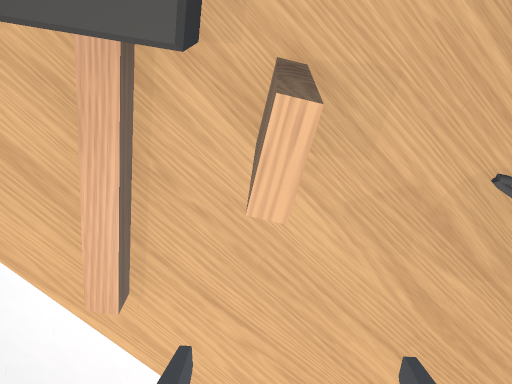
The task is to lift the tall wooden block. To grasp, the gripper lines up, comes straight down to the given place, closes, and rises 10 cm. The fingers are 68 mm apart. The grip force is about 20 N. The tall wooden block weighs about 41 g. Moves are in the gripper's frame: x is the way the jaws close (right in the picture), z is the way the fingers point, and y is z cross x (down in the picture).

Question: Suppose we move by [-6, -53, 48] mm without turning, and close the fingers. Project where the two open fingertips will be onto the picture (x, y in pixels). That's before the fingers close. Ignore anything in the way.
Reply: [192, 151] and [373, 157]

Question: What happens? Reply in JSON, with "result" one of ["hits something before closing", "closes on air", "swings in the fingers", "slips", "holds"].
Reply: {"result": "holds"}

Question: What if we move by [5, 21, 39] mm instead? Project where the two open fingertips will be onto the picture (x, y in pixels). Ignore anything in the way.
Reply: [221, 320] and [379, 328]

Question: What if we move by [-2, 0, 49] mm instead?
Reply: [208, 266] and [365, 273]
